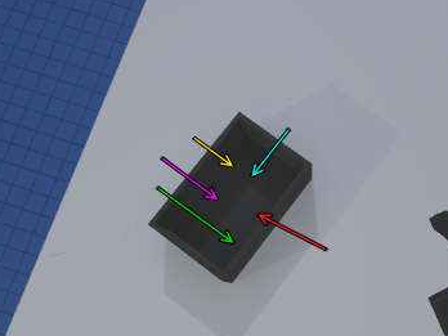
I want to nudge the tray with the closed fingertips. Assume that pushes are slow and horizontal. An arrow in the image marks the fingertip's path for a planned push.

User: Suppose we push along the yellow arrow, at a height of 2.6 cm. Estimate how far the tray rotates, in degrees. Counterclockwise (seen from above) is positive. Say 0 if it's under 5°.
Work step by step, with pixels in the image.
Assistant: The push goes from [194, 138] to [231, 165].
In the image, it goes mostly right.
The center of mass is at [236, 201].
The push's line passes above the center of mass.
Pushing right, above the center of mass, turns it clockwise.
Answer: -19
